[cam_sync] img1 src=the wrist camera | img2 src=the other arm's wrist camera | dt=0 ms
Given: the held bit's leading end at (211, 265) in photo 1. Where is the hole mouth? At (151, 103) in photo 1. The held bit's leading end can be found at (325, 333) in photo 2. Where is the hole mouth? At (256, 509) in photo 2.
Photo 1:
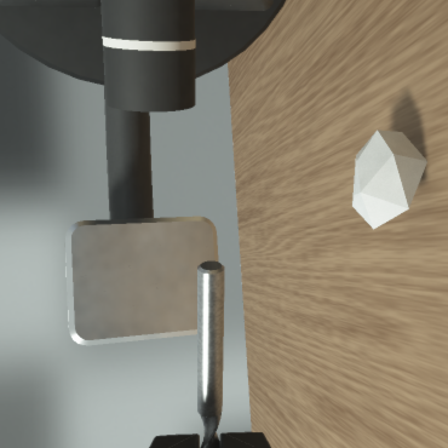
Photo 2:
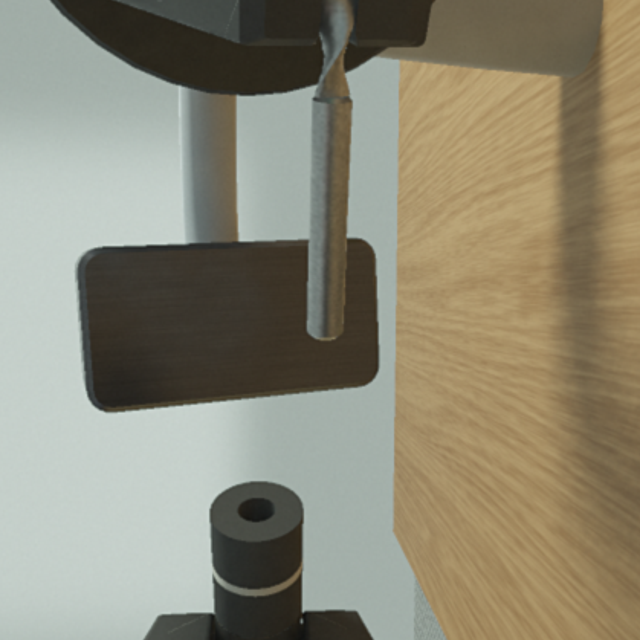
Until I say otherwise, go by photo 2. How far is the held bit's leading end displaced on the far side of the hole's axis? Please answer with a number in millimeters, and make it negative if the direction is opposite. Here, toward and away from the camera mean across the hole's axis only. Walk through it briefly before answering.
Photo 2: leading end at (325, 333), hole at (256, 509)
Photo 1: leading end at (211, 265), hole at (151, 103)
Let g be the gap along the axis, d the offset away from photo 2's camera, and s the offset to the right in photo 2
s ≈ 7.7 mm
In photo 2 it looks 18.6 mm out along the axis: 0.78 g + 0.63 d - 0.03 s = 18.6
In photo 1 it looks 22.7 mm out along the axis: 0.98 g + 0.17 d - 0.01 s = 22.7
Solving: g = 23.0 mm, d = 1.4 mm
Answer: +1.4
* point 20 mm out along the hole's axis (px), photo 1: (154, 246)
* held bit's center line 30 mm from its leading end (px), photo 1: (209, 434)
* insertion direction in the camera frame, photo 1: [0.05, -0.94, -0.34]
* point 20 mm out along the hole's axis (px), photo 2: (254, 363)
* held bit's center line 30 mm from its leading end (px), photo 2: (334, 45)
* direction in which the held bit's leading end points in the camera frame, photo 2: [-0.04, 0.89, 0.46]
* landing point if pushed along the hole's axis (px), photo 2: (320, 500)
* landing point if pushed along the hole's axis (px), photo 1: (212, 106)
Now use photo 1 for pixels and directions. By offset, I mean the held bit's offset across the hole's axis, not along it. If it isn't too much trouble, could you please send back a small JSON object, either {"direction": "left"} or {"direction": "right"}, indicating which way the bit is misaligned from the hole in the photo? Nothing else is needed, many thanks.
{"direction": "right"}
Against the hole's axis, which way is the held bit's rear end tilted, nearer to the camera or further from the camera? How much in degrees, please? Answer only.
further, 1 deg
